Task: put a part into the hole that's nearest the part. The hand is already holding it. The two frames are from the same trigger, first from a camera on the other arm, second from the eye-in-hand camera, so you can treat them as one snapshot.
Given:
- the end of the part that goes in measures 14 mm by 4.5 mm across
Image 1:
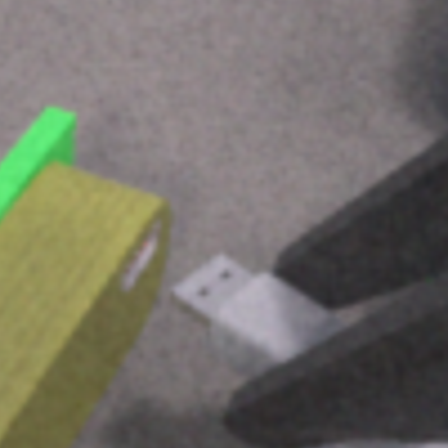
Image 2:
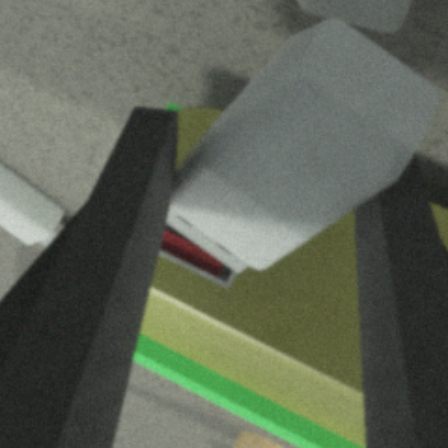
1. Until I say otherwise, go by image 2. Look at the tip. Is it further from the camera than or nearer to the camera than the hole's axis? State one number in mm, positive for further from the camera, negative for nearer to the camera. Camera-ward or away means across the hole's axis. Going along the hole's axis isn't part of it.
-1.8
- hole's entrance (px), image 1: (141, 259)
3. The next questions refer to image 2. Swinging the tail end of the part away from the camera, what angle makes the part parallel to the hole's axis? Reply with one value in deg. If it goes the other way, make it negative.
1
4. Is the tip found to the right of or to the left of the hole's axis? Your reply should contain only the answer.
right
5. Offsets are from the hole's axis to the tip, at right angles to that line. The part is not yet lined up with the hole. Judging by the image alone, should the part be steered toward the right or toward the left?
Toward the left
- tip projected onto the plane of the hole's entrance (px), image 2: (197, 258)
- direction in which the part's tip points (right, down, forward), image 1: [-0.75, -0.50, 0.44]
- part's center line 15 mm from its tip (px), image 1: (262, 327)
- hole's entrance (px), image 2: (188, 244)
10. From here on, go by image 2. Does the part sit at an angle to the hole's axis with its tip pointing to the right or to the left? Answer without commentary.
left
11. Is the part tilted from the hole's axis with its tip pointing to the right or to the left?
left
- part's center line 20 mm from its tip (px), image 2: (260, 179)
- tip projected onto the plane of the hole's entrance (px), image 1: (137, 261)
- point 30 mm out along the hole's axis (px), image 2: (203, 149)
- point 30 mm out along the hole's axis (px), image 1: (303, 317)
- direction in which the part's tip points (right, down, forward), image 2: [-0.34, 0.49, 0.80]
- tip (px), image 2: (202, 230)
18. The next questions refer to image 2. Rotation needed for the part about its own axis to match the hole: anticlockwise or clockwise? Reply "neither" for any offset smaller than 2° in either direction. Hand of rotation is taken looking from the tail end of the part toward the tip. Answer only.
anticlockwise
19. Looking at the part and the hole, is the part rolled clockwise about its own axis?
yes
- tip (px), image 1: (192, 280)
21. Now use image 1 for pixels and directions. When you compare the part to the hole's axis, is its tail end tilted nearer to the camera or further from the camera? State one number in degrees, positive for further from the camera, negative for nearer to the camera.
-9
